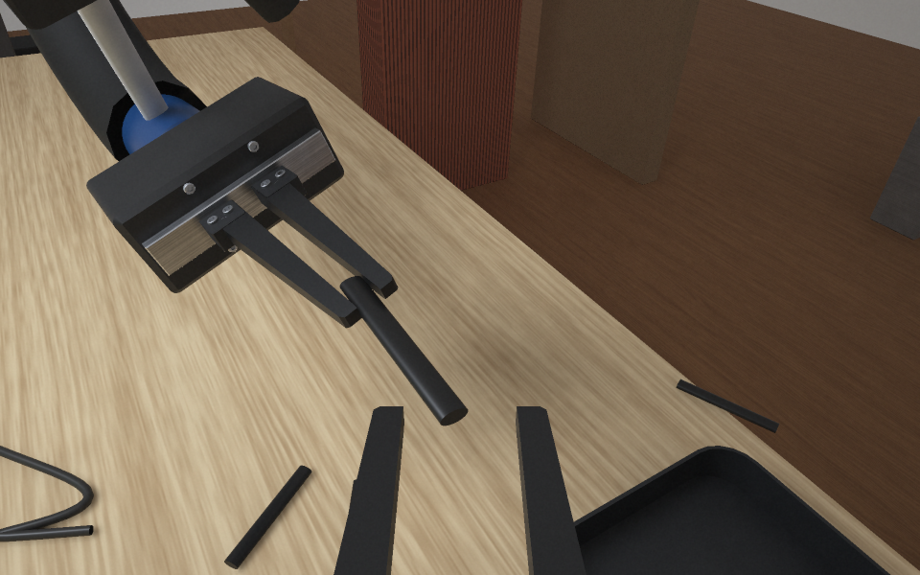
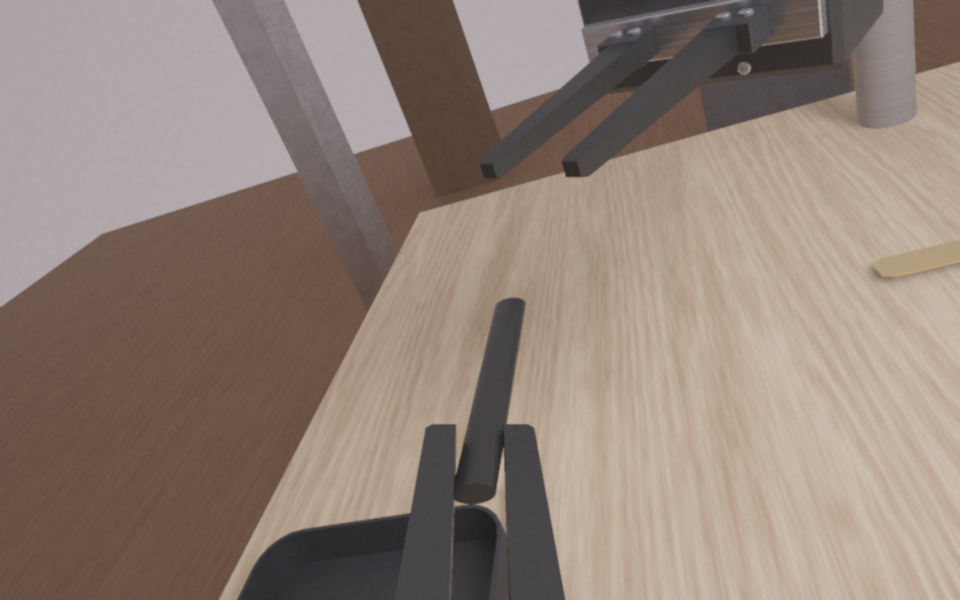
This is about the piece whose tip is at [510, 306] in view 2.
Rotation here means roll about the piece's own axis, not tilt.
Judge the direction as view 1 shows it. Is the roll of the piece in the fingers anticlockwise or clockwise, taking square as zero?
Clockwise

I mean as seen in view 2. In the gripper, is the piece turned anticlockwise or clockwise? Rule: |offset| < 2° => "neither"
Anticlockwise
